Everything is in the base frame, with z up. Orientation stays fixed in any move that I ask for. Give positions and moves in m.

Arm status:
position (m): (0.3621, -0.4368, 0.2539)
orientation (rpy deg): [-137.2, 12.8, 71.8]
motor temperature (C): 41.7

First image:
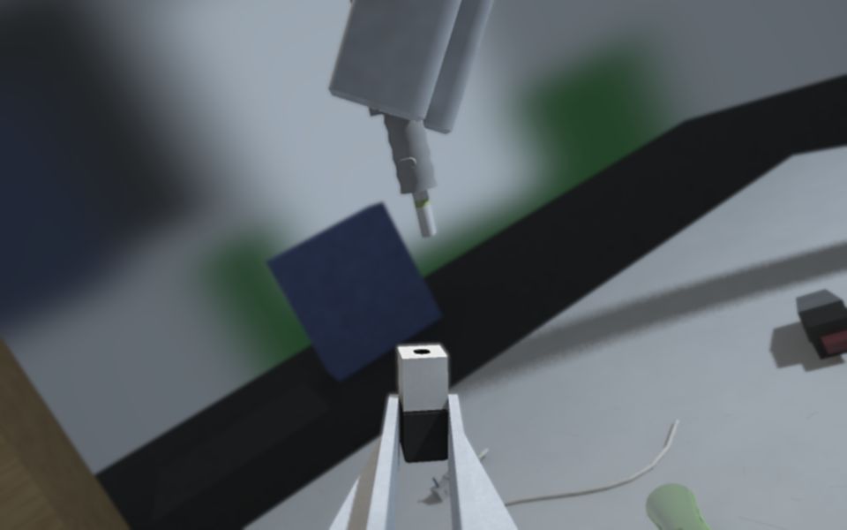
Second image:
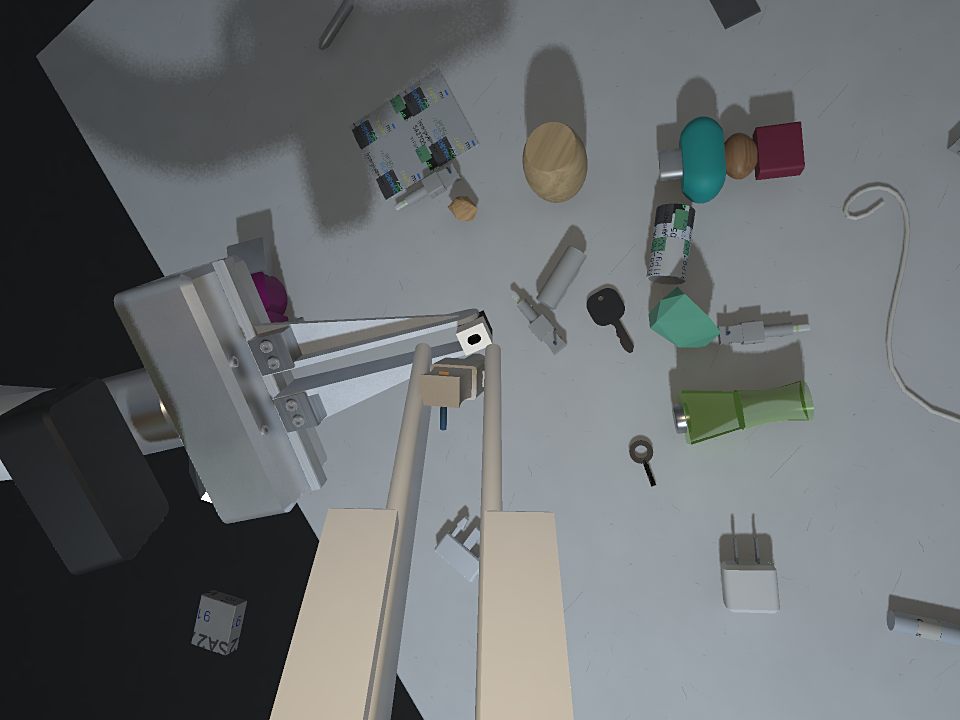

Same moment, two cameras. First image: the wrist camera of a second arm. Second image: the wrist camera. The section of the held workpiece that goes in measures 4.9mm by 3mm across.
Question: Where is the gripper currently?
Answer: (0.3621, -0.4368, 0.2539)

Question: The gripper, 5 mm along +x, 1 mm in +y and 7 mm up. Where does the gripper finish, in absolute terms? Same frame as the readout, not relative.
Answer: (0.3671, -0.4358, 0.2609)
